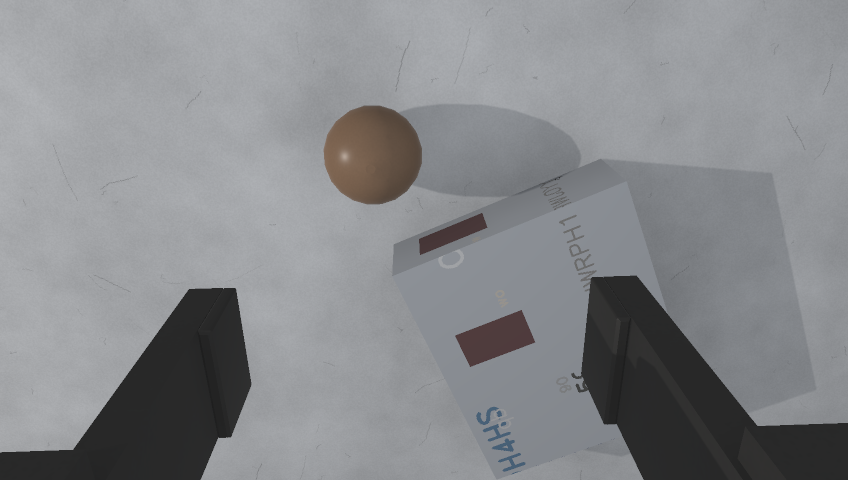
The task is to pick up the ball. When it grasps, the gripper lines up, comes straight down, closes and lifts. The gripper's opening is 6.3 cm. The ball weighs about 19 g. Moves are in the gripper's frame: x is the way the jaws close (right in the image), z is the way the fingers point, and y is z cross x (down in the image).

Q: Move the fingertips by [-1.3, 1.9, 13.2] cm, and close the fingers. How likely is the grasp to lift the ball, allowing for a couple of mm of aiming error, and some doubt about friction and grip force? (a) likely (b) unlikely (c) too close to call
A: c

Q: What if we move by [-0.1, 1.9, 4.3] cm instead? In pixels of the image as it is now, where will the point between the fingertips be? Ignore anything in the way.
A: [410, 305]

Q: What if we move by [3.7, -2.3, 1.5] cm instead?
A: [602, 183]

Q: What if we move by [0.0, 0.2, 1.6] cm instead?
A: [414, 302]

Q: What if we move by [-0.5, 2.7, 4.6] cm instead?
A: [395, 327]

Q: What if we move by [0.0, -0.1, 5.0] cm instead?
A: [412, 226]

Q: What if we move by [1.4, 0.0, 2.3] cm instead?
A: [475, 274]

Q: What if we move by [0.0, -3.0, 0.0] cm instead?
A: [411, 173]
